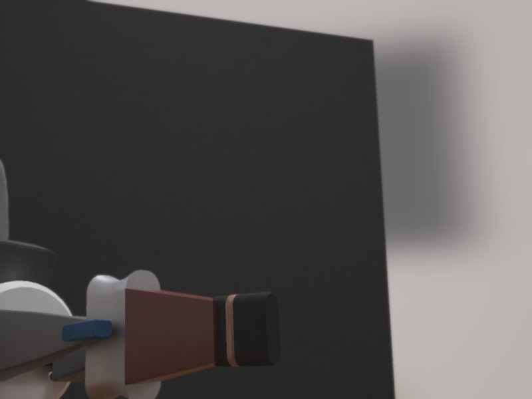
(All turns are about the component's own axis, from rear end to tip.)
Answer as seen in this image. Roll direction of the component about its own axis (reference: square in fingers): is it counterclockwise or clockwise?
Counterclockwise
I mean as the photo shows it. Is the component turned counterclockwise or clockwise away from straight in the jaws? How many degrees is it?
Counterclockwise, 5°
